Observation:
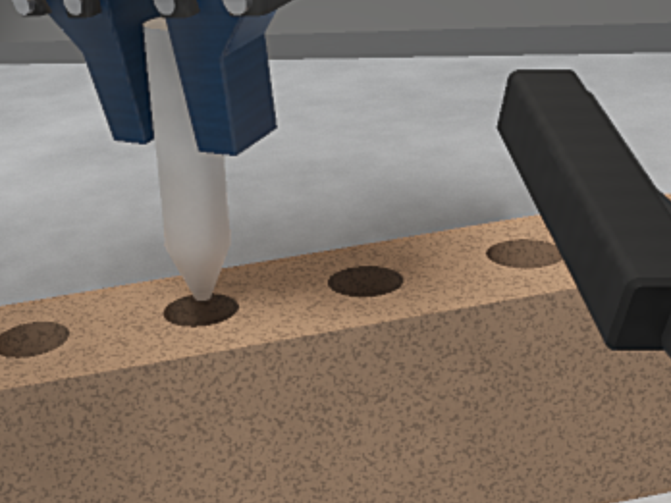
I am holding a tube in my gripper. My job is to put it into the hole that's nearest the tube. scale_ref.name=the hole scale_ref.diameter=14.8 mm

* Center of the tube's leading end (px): [202, 297]
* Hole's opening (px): [200, 309]
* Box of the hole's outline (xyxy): [163, 293, 238, 327]
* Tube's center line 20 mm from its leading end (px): [194, 201]
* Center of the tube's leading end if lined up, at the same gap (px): [199, 300]
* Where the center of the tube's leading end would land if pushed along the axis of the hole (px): [203, 306]
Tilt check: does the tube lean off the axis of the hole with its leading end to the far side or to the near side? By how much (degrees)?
2° to the far side
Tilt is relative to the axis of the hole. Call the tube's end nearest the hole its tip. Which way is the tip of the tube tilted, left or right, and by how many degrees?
Left, 2 degrees
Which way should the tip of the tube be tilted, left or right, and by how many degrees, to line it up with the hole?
Right, 2 degrees
